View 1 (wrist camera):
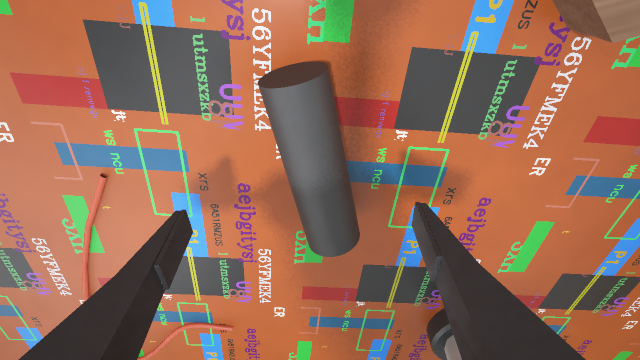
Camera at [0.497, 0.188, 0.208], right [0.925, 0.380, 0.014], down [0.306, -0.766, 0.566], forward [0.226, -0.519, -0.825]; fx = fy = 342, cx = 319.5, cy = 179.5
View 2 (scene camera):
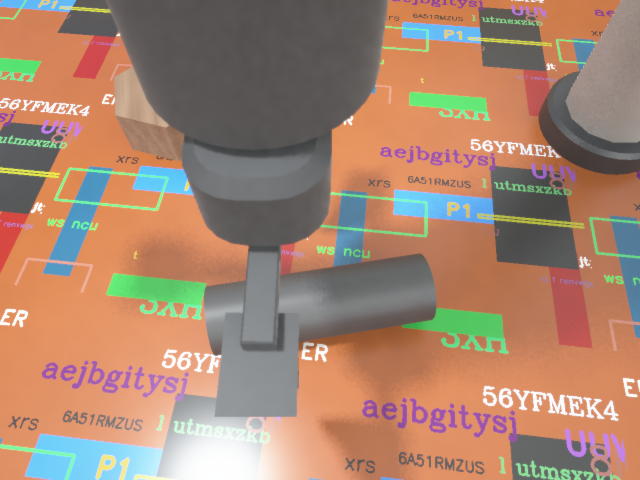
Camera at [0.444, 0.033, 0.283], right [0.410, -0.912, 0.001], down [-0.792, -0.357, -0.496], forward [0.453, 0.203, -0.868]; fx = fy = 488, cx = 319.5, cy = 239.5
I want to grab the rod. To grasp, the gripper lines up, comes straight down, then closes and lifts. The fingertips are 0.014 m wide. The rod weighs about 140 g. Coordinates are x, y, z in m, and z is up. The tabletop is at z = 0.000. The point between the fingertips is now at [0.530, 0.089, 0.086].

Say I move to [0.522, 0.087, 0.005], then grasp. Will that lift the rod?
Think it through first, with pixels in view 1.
Open fingertips: [213, 137] and [371, 132]
Their height above the table: 0.005 m
Way in: clear.
The fingers overlap it by 0.034 m from their tips.
Width at the pads: 0.042 m
Once gripped, the pads press on it about 10° from head-on.
Weight: about 140 g
Center of mass: [316, 168], 0.017 m horizontally from the middle of where it's gripped
The pads can hold that.
Answer: Yes.
